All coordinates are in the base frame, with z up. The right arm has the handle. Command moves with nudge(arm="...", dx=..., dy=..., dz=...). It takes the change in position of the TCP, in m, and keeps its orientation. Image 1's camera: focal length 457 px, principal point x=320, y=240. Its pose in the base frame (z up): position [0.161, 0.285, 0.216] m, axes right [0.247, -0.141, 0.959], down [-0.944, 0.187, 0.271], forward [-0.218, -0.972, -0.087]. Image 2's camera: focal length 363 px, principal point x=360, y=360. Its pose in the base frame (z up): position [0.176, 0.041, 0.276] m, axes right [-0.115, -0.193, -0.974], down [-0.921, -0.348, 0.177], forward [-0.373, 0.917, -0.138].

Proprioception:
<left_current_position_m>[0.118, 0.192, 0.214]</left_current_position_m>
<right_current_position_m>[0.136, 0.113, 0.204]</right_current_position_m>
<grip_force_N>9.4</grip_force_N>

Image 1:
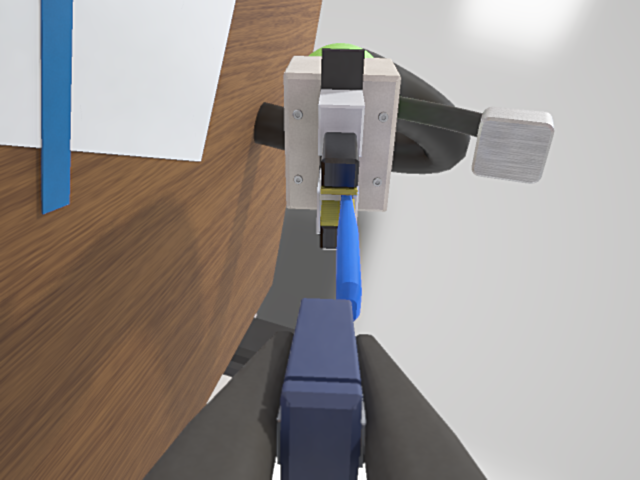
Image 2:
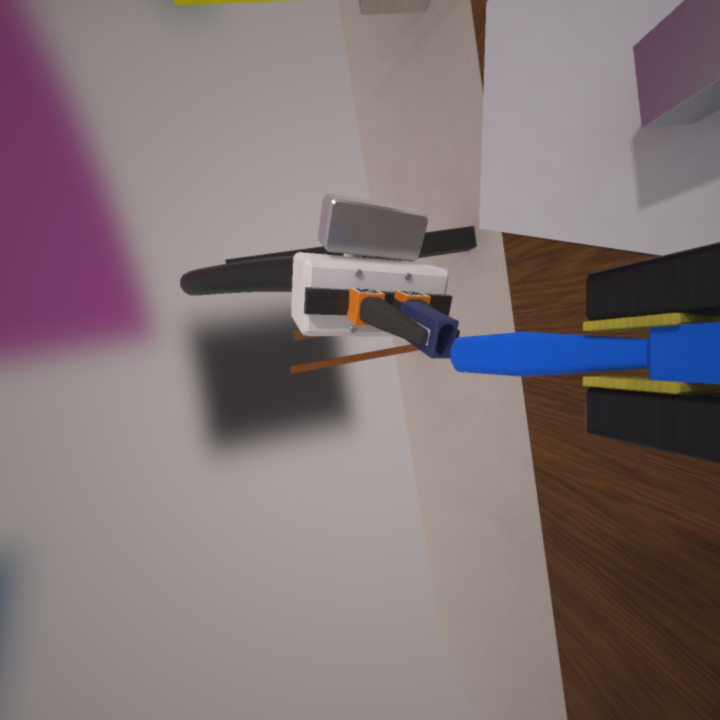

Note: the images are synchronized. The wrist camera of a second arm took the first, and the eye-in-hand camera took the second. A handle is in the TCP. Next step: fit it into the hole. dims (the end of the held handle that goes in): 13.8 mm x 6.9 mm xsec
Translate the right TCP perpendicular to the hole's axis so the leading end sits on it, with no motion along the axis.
nudge(arm="right", dx=-0.001, dy=0.001, dz=-0.006)

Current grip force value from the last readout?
9.4 N

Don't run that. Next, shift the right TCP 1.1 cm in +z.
nudge(arm="right", dx=0.000, dy=0.000, dz=0.011)
